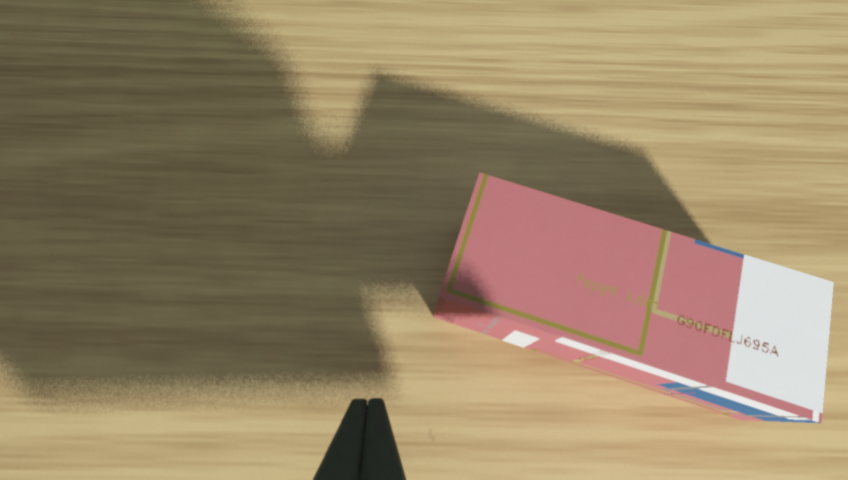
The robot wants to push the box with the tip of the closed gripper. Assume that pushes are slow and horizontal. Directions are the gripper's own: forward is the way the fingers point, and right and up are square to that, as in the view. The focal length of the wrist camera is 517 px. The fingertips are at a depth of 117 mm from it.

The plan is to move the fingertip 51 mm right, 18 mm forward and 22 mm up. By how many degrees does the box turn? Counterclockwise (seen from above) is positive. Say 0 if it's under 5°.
-25

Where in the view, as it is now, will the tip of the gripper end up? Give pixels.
(577, 279)

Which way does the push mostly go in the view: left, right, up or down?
right

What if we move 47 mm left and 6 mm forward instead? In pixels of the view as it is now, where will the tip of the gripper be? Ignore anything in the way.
(171, 395)
